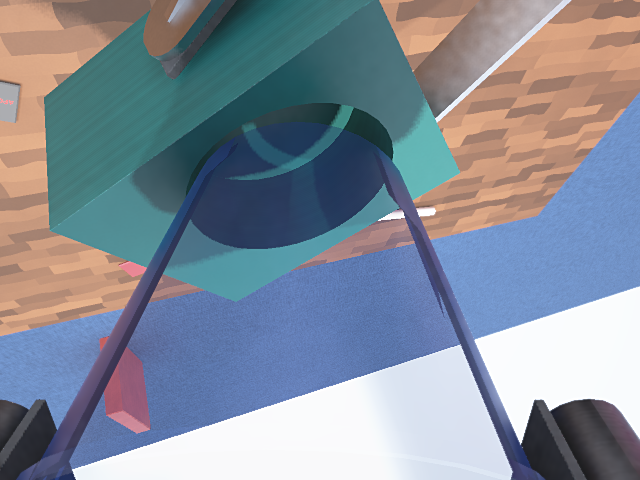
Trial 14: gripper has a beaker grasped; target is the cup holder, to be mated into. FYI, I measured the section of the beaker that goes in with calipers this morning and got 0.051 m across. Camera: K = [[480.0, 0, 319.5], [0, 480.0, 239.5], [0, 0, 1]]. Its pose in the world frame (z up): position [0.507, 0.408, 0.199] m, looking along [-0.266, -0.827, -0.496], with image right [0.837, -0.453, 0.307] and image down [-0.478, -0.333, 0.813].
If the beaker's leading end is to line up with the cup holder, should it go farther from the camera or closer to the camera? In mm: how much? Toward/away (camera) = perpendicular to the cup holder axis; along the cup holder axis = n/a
Farther, 2.1 mm

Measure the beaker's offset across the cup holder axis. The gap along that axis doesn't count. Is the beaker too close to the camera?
Yes.

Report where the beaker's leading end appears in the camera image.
[301, 213]

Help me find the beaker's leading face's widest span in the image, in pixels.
214 px

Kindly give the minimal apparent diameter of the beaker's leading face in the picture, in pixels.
157 px

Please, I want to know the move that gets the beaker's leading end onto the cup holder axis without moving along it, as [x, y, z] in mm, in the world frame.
[-0.1, -2.2, 0.0]

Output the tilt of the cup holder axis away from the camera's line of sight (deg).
53°

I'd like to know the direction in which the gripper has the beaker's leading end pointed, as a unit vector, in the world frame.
[0.16, -0.33, -0.93]

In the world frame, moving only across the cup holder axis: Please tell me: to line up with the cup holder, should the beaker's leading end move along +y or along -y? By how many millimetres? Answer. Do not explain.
-y, 2.2 mm

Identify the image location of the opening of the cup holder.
[294, 187]

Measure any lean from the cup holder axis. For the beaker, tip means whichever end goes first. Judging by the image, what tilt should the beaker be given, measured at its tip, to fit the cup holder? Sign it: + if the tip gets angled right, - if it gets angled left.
-16°

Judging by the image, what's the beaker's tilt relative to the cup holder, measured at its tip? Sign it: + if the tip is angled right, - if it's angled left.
16°

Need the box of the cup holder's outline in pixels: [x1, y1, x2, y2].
[185, 103, 393, 249]

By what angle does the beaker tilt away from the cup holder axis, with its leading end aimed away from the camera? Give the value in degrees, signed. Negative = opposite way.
15

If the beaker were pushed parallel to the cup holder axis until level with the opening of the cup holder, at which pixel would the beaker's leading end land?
[290, 183]

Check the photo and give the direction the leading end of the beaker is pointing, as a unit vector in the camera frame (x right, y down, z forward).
[0.00, -0.73, 0.69]

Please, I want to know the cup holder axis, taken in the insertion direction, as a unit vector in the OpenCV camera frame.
[-0.31, -0.81, 0.50]

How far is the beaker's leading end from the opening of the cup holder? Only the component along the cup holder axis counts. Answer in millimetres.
9.5 mm

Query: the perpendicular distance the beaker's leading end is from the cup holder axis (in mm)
2.2 mm
